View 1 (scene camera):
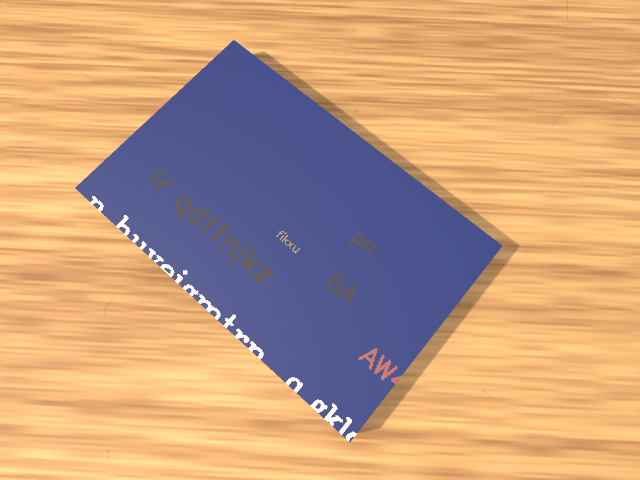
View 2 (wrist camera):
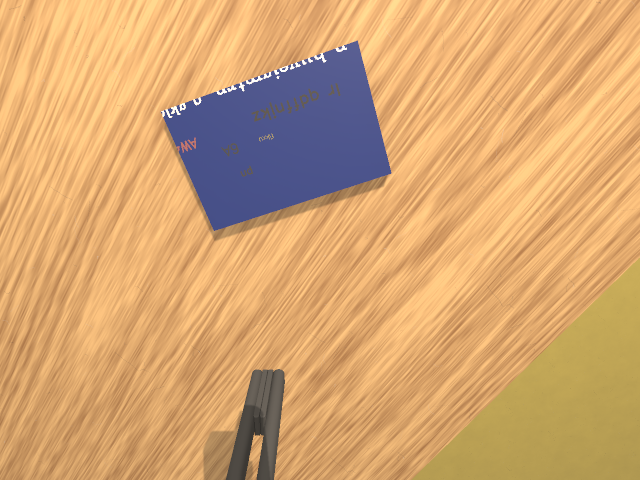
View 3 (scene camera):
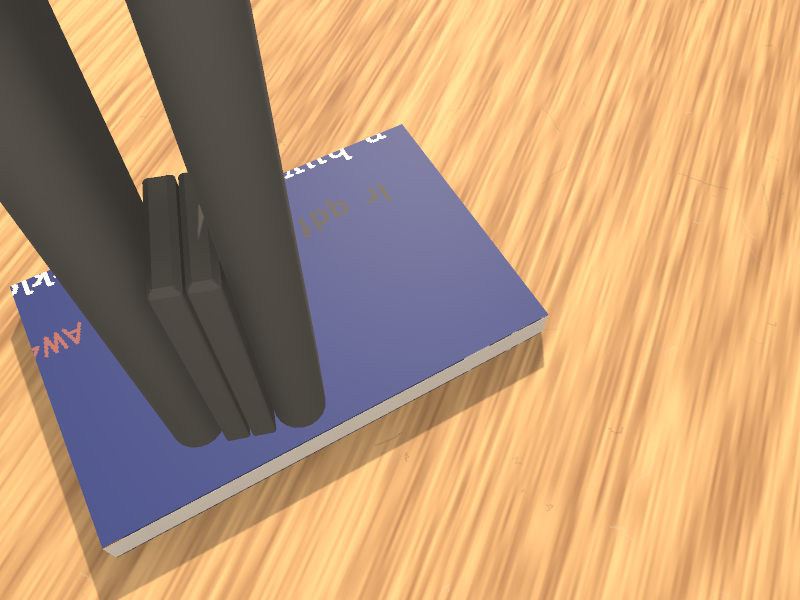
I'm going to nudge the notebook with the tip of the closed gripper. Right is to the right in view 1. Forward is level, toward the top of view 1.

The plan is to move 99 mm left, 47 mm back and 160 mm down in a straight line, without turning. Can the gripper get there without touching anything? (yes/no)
no
